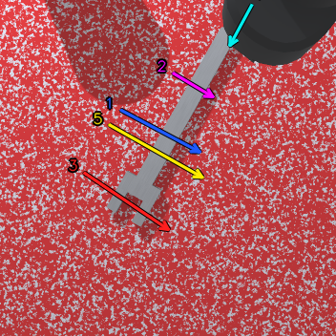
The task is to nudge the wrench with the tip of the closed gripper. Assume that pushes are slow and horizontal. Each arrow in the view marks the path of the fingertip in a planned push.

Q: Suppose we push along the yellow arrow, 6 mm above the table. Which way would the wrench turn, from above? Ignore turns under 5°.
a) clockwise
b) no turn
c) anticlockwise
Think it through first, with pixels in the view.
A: The push goes from (109, 124) to (202, 177).
In the view, it goes mostly right.
The center of mass is at (172, 131).
The push's line passes below the center of mass.
Pushing right, below the center of mass, turns it counterclockwise.
Answer: c
